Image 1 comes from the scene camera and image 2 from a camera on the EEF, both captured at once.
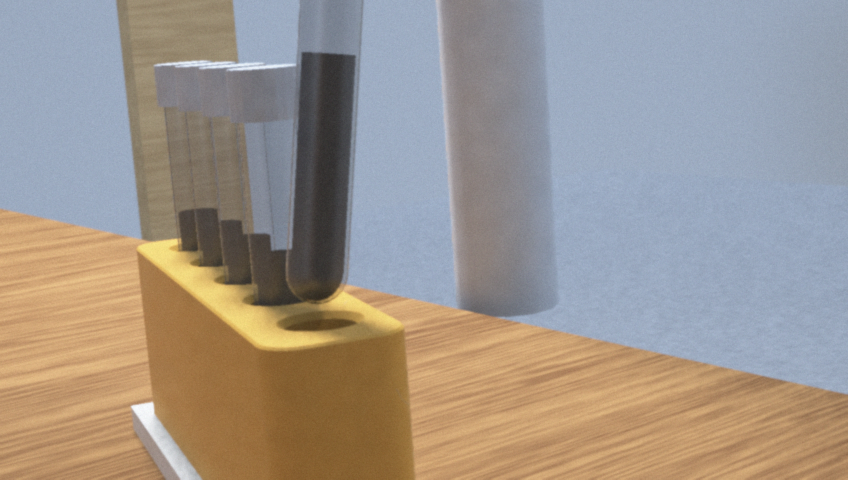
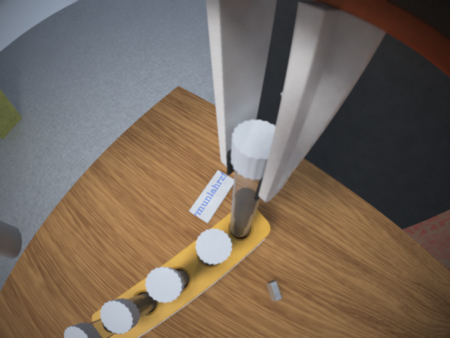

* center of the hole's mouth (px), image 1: [320, 320]
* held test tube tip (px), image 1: [315, 303]
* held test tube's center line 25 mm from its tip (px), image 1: [320, 205]
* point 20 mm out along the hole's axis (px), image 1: [313, 243]
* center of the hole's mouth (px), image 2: [241, 228]
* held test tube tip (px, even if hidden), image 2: [239, 229]
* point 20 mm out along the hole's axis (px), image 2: [245, 223]
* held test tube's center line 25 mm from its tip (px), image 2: [241, 220]
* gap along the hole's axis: 4 mm
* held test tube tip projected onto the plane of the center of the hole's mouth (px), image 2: [238, 230]
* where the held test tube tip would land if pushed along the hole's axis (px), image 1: [316, 318]
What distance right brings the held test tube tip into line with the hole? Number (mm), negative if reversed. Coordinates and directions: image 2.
3
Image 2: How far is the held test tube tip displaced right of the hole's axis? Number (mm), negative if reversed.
-3
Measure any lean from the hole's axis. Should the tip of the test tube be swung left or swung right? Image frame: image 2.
It should be swung left.
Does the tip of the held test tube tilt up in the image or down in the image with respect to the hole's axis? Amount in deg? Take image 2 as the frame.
down, 6 degrees
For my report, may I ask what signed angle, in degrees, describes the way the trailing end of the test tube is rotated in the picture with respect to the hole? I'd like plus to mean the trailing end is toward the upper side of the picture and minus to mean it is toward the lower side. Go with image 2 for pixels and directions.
+6°
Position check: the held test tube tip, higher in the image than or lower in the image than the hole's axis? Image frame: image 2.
lower
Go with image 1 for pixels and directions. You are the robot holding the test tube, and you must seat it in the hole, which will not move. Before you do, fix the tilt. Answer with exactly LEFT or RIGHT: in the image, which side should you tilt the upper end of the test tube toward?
LEFT
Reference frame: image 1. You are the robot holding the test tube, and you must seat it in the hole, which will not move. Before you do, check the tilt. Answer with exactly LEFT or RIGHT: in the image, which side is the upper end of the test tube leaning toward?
RIGHT
